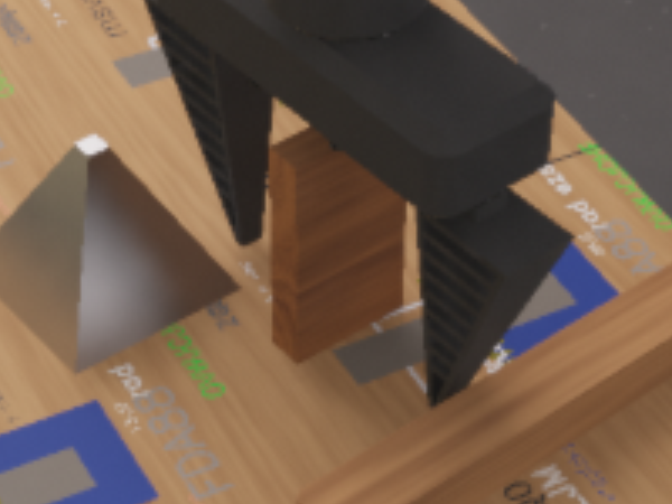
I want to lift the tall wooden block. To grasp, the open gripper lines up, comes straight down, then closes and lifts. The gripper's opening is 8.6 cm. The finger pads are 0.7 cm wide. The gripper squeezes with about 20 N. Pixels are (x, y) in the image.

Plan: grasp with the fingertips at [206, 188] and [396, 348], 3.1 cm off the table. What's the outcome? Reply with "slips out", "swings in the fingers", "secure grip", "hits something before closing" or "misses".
secure grip
